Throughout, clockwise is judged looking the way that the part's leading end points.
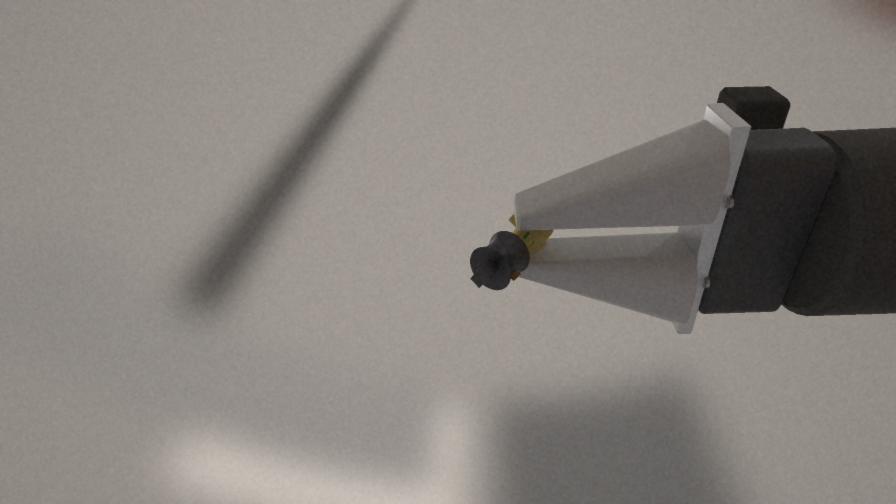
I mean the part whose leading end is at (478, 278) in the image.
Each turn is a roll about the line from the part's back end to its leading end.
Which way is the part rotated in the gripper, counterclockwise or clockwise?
Counterclockwise
